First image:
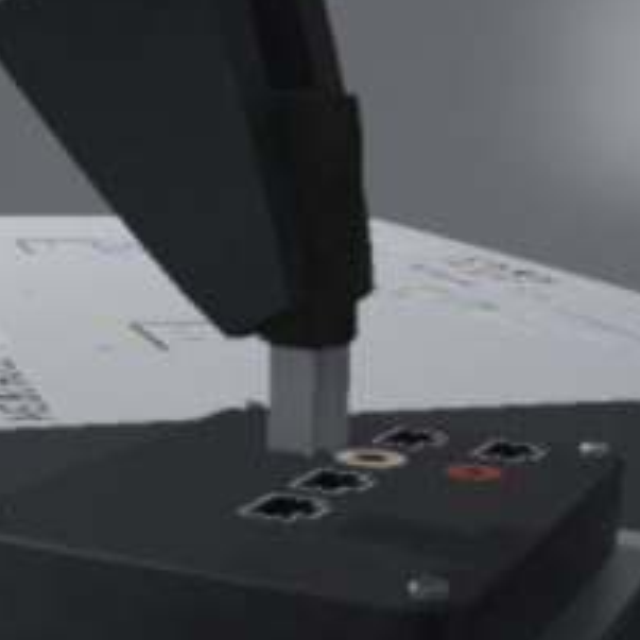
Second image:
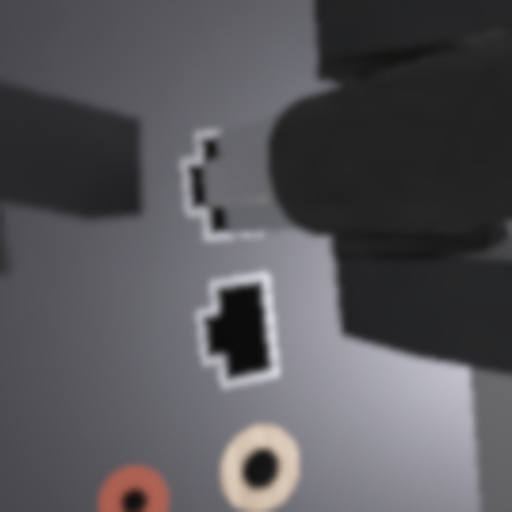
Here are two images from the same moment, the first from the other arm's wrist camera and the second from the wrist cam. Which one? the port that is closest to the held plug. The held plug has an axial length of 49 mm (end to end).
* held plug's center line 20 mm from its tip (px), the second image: [351, 160]
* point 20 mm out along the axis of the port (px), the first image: [287, 370]
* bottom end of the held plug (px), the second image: [247, 181]
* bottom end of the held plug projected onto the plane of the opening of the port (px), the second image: [207, 185]
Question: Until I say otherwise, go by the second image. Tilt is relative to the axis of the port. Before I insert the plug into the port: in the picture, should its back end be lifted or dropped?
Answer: Dropped
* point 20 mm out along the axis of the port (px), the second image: [321, 173]
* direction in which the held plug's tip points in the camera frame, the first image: [-0.02, 0.97, 0.26]
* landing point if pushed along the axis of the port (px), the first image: [302, 509]
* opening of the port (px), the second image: [229, 183]
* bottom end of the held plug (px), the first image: [305, 443]
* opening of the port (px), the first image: [281, 506]
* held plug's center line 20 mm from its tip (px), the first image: [308, 304]
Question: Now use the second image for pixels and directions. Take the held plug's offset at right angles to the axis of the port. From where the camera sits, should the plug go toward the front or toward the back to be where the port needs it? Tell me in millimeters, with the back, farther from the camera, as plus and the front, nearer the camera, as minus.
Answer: +3.2 mm
